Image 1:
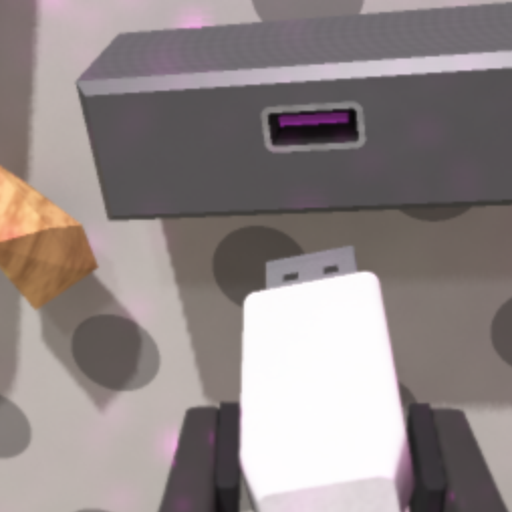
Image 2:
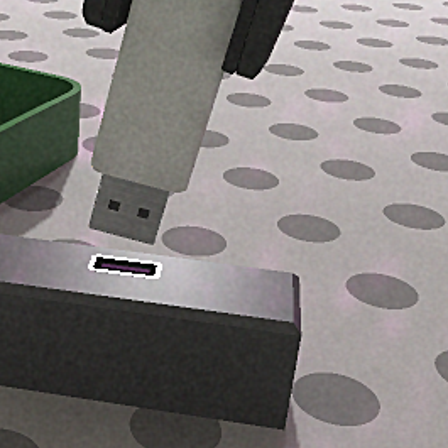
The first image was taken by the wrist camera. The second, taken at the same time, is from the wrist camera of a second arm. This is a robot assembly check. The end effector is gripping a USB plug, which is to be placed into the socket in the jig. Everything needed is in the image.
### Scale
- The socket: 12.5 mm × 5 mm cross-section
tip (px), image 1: (312, 267)
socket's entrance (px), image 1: (313, 127)
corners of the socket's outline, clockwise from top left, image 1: (267, 113), (356, 107), (359, 141), (271, 146)
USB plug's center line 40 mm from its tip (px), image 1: (325, 448)
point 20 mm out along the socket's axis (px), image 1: (289, 189)
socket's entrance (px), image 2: (125, 266)
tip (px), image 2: (121, 231)
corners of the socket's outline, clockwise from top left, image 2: (96, 256), (157, 264), (154, 276), (92, 268)
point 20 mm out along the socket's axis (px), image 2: (132, 174)
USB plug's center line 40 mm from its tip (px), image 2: (183, 16)
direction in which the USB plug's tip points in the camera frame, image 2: [-0.24, 0.86, 0.45]
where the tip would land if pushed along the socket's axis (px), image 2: (116, 302)
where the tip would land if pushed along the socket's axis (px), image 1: (327, 217)
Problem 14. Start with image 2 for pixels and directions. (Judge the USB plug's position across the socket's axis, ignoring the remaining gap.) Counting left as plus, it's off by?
1.1 mm
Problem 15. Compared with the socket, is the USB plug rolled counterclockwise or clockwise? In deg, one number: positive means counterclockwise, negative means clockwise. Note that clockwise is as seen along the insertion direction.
+4
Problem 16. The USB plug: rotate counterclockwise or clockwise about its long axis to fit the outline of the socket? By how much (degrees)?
clockwise, 4°
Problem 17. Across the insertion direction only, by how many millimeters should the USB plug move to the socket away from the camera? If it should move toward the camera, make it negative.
+13.9 mm
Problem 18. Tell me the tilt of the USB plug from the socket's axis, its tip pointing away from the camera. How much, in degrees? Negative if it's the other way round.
+1
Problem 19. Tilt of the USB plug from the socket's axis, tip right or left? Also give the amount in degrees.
left, 11°
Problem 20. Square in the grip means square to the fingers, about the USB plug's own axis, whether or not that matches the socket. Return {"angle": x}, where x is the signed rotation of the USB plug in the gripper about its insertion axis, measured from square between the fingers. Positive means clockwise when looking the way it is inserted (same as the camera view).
{"angle": -13}
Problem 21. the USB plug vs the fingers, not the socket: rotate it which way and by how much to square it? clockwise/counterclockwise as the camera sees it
clockwise, 13°
